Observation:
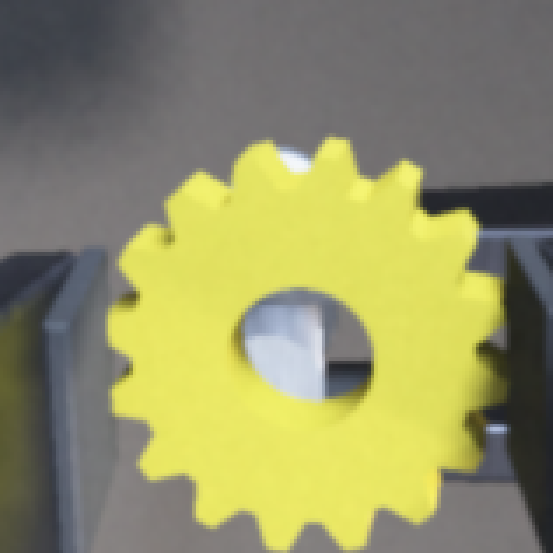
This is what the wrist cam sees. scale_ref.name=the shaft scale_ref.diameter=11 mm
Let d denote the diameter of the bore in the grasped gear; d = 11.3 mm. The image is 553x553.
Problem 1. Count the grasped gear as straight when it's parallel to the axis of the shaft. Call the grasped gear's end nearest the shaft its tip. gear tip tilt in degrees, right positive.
8
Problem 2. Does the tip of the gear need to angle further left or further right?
Further left
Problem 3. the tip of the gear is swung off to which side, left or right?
right
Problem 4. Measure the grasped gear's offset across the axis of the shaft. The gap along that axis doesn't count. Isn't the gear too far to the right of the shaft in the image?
Yes
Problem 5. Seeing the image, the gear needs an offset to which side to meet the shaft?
The left
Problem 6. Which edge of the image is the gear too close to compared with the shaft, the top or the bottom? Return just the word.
top
